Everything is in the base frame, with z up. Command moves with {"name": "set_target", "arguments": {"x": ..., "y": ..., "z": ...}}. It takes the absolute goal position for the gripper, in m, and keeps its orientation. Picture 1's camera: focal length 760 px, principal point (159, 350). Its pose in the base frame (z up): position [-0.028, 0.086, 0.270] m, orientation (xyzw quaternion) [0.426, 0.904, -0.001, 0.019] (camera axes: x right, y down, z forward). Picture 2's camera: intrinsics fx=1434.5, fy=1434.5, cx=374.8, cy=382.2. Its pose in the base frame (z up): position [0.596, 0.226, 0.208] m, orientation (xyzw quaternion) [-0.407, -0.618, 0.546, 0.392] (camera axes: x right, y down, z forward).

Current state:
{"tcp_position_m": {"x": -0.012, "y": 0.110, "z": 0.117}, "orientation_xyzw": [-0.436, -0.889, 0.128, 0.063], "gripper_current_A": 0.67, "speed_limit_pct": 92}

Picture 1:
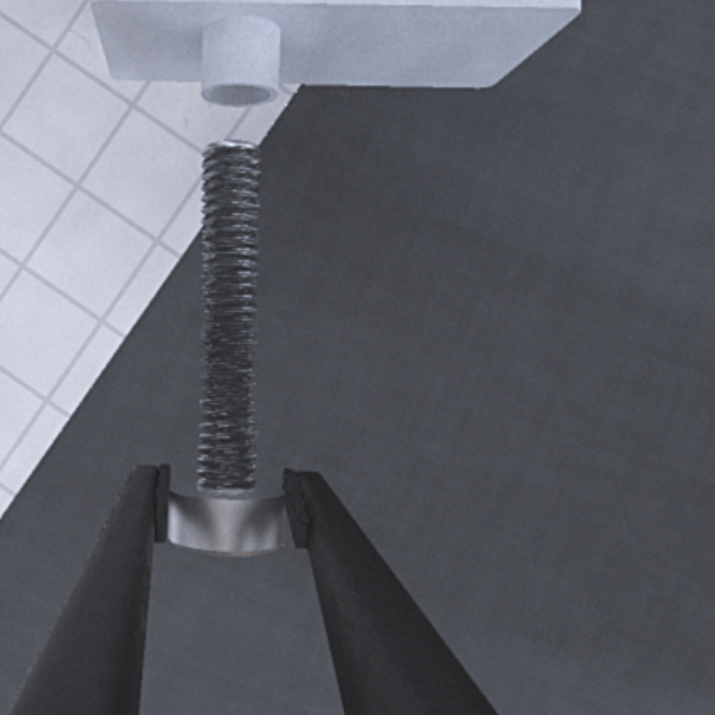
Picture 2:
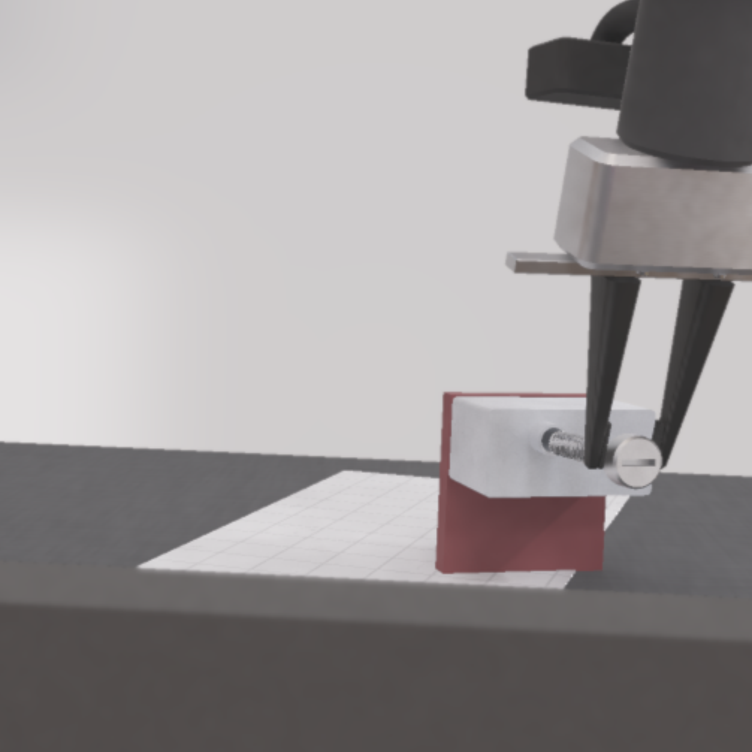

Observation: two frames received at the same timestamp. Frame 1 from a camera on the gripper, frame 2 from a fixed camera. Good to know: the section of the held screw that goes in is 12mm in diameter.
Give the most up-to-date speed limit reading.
92%

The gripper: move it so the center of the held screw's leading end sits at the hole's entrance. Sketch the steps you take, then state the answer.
Now at {"x": -0.012, "y": 0.110, "z": 0.117}
Move by {"x": -0.009, "y": -0.005, "z": 0.000}
x: -0.012 - 0.009 = -0.021
y: 0.110 - 0.005 = 0.105
z: 0.117 + 0.000 = 0.117
Final answer: {"name": "set_target", "arguments": {"x": -0.021, "y": 0.105, "z": 0.117}}

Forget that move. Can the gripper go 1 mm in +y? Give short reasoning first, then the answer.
Now at {"x": -0.012, "y": 0.110, "z": 0.117}
Move by {"x": 0.000, "y": 0.001, "z": 0.000}
x: -0.012 + 0.000 = -0.012
y: 0.110 + 0.001 = 0.111
z: 0.117 + 0.000 = 0.117
Final answer: {"name": "set_target", "arguments": {"x": -0.012, "y": 0.111, "z": 0.117}}
